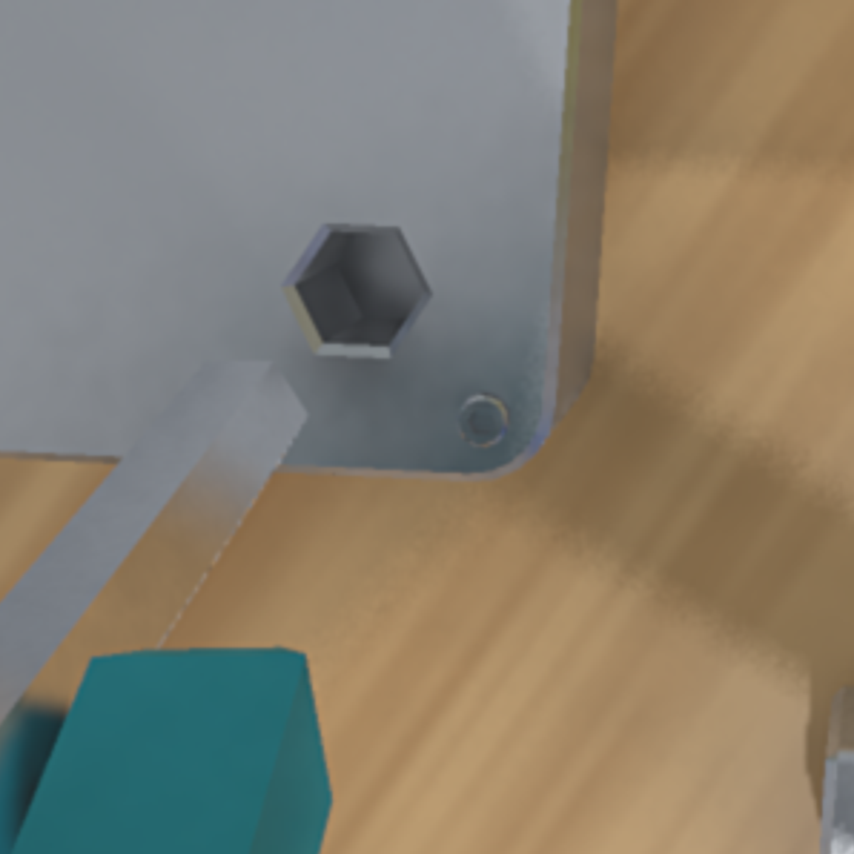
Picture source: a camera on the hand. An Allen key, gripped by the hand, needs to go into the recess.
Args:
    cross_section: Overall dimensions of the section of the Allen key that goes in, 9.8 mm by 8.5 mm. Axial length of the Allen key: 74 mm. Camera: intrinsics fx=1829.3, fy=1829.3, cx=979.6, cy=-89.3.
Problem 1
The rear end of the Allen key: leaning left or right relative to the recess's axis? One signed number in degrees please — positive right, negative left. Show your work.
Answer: Tip at (243, 412)
30 mm back along its center line: (85, 624)
If it were straight, that would be at (56, 539)
The difference has a component of 26.8 px right
At about 17.44 px/mm, that's 26.8 / 17.44 = 1.5 mm
Its rear end leans asin(1.5 / 30) = 3° that way, so its tip points left
Answer: 3
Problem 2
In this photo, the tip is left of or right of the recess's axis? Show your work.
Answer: Tip at (243, 412), recess at (357, 290)
Gap along the axis ≈ 13.3 mm
Pushed straight in, it lands at (302, 372)
Its miss has a component of 54.0 px left
Scale that way ≈ 12.35 px/mm
Offset = 54.0 / 12.35 = 4.4 mm
Answer: left
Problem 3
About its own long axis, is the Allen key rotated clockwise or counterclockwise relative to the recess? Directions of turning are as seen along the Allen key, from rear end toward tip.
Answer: counterclockwise
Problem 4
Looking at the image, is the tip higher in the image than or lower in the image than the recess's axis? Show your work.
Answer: Tip at (243, 412), recess at (357, 290)
Gap along the axis ≈ 13.3 mm
Pushed straight in, it lands at (302, 372)
Its miss has a component of 81.1 px down in the image
Scale that way ≈ 12.25 px/mm
Offset = 81.1 / 12.25 = 6.6 mm
Answer: lower
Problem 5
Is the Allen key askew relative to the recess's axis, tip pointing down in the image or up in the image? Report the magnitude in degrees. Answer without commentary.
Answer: up, 10°
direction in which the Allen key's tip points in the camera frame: [-0.09, -0.14, 0.99]
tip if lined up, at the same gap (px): (303, 322)
